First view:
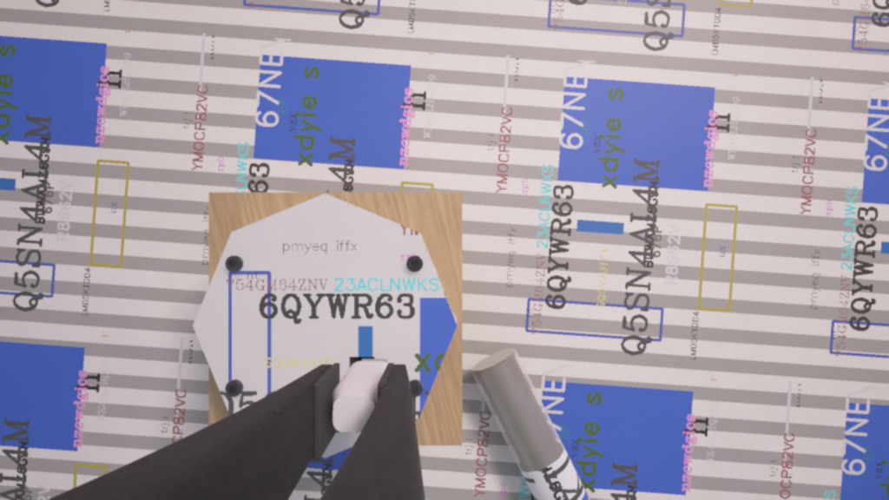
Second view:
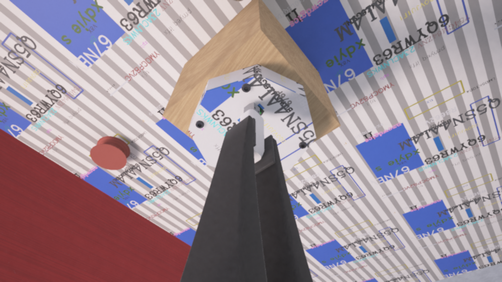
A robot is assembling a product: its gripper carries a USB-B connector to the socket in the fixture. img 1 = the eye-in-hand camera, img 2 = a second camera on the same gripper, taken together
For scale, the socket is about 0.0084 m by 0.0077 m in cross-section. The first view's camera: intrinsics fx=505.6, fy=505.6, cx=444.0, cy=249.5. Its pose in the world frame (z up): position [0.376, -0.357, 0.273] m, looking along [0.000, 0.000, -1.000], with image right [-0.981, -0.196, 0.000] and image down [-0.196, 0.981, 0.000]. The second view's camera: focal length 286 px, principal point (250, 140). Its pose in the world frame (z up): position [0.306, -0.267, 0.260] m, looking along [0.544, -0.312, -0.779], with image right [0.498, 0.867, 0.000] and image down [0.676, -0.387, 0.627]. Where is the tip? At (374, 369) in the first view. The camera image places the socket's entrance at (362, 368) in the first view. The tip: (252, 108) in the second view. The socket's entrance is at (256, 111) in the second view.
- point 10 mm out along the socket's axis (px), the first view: (356, 375)
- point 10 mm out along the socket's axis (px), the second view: (257, 120)
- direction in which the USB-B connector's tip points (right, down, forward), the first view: [-0.03, 0.01, 1.00]
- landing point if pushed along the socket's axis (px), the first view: (375, 368)

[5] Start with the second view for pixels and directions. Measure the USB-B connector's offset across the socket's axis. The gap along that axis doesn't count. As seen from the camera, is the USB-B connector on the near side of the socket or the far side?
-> near
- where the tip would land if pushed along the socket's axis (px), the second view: (252, 107)
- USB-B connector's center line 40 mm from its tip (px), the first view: (357, 406)
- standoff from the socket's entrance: 1.4 mm

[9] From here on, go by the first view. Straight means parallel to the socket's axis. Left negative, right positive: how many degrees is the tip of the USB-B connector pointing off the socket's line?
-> -2°

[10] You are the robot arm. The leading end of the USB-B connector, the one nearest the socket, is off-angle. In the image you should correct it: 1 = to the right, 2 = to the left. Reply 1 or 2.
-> 1
